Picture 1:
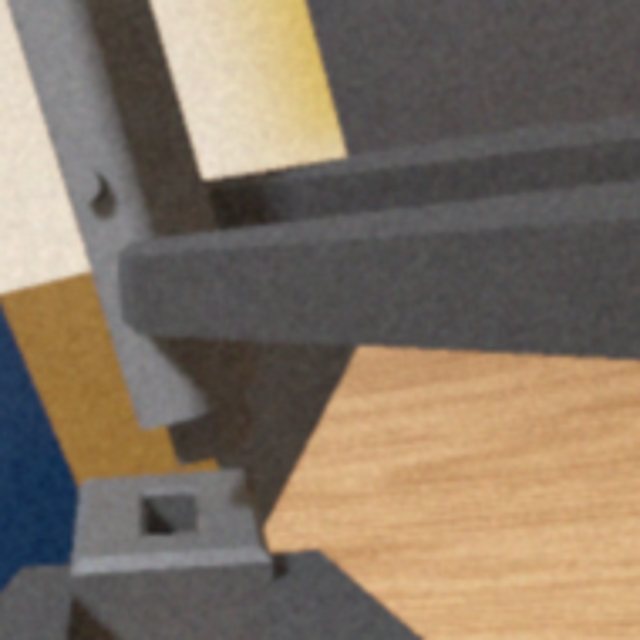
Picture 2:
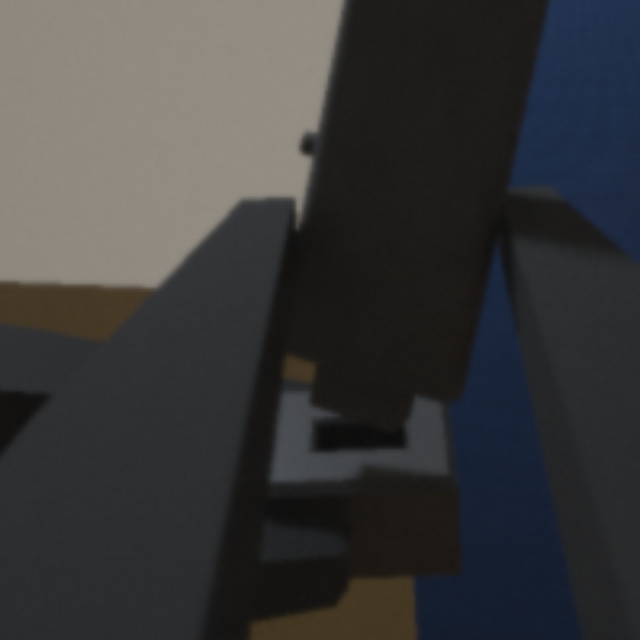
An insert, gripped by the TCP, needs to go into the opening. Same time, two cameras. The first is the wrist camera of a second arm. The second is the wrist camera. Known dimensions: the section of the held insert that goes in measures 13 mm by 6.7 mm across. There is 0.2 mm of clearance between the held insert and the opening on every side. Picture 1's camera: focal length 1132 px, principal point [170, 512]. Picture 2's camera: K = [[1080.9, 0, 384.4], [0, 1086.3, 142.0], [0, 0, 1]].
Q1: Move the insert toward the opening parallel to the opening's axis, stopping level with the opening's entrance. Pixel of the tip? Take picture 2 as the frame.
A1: [362, 460]

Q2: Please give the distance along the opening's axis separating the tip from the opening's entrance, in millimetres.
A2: 7.9 mm

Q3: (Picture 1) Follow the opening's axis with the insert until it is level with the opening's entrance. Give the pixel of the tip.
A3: [221, 505]

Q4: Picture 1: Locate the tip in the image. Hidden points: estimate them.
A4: [218, 450]

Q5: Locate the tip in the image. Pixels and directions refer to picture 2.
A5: [359, 412]

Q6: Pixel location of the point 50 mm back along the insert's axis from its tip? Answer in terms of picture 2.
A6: [433, 57]

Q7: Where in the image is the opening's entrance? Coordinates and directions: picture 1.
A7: [171, 510]

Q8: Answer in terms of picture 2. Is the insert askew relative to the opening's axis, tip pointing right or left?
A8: left

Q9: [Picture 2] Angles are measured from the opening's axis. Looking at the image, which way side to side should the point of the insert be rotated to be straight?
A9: Right

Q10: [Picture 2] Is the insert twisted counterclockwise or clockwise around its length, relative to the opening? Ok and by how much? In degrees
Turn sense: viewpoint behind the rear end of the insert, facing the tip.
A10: clockwise, 20.4°

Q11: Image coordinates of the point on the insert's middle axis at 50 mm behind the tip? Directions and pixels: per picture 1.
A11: [100, 58]

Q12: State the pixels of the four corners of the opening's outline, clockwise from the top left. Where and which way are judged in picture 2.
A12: [316, 420], [405, 417], [406, 445], [314, 449]

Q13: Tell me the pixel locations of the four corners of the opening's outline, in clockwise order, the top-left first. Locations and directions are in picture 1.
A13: [144, 491], [195, 488], [200, 530], [145, 533]

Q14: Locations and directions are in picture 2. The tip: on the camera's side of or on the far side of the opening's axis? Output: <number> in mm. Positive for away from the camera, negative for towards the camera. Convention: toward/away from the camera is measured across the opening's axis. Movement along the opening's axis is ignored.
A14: -6.6

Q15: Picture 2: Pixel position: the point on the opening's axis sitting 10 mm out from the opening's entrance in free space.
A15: [357, 374]

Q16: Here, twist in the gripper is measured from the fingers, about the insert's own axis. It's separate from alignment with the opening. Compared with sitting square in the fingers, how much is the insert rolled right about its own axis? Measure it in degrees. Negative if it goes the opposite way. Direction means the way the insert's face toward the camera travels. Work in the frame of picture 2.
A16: -18.6

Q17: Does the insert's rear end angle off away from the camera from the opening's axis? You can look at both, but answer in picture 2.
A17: yes

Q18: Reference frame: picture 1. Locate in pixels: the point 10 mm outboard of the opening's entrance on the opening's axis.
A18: [167, 439]

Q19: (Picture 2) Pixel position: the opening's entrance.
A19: [360, 433]

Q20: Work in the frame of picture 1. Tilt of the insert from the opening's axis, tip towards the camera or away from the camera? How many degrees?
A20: towards, 14.1°

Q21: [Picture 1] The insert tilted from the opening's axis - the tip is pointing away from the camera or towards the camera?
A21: towards
